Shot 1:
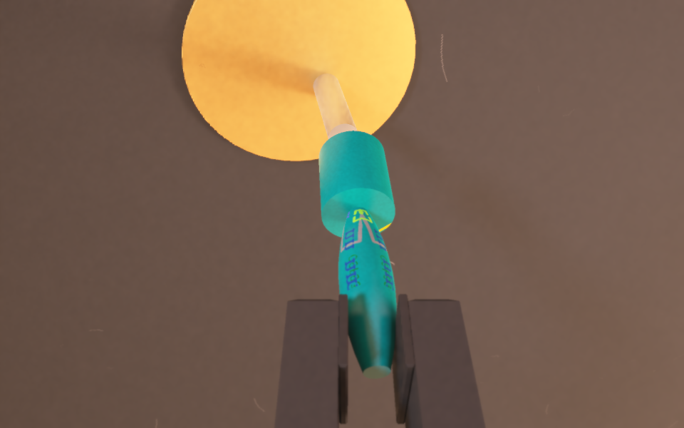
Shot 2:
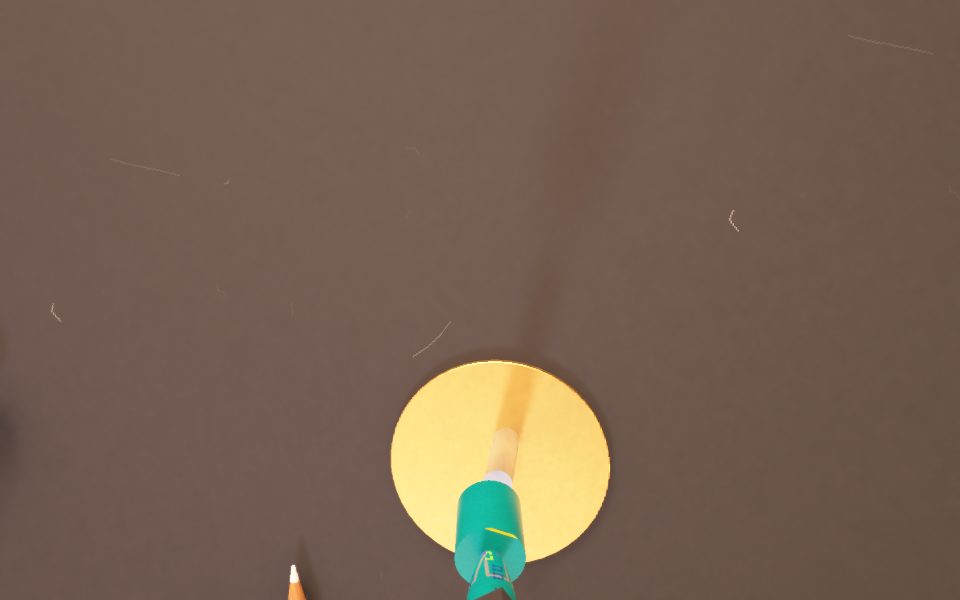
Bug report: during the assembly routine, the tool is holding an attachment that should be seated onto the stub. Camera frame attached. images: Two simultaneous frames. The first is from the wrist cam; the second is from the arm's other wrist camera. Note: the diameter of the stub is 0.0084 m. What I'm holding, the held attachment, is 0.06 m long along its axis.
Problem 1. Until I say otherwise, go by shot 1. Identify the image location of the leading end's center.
[351, 156]
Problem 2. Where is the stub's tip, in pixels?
[343, 136]
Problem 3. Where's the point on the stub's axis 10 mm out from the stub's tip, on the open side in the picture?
[350, 157]
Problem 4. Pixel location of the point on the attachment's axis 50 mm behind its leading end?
[371, 323]
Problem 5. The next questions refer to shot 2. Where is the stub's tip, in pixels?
[497, 484]
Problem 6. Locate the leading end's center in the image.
[488, 507]
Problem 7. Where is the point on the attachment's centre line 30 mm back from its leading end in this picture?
[490, 584]
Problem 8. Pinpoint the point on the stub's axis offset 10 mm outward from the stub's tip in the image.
[494, 501]
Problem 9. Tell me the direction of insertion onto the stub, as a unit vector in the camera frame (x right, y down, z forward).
[0.11, -0.23, 0.97]
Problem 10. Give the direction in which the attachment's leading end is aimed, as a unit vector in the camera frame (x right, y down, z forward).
[-0.01, -0.30, 0.95]
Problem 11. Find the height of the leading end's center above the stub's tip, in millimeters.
11.7 mm
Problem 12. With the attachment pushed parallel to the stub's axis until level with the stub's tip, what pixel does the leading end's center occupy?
[493, 486]
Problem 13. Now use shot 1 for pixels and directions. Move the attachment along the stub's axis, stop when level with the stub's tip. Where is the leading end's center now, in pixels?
[343, 132]
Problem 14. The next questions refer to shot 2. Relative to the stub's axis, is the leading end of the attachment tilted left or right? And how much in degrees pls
left, 7°
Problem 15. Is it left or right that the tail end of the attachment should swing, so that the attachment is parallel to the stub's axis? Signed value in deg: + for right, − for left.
-7
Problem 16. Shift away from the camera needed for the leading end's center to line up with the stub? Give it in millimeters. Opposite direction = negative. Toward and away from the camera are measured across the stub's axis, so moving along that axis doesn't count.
-1.0
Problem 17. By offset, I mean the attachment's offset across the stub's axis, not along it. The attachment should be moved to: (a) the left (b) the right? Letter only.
b
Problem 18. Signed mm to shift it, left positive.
-1.1 mm
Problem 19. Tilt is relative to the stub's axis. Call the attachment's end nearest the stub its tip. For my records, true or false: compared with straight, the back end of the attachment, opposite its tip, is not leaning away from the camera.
False
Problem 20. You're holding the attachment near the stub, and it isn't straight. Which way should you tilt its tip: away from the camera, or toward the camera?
away
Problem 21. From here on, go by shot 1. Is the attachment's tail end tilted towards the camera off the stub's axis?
no
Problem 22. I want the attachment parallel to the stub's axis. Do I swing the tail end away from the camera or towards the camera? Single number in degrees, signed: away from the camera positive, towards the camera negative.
-2
